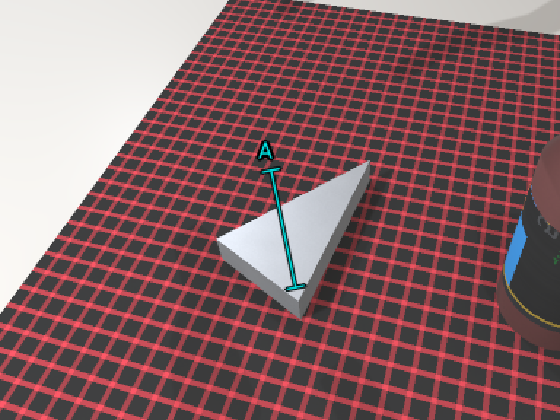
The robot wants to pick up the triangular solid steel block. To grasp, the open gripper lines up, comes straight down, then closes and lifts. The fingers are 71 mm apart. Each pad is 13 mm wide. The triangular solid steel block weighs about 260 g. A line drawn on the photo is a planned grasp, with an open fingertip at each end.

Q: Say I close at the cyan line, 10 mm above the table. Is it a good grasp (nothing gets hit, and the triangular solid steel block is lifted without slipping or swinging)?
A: No
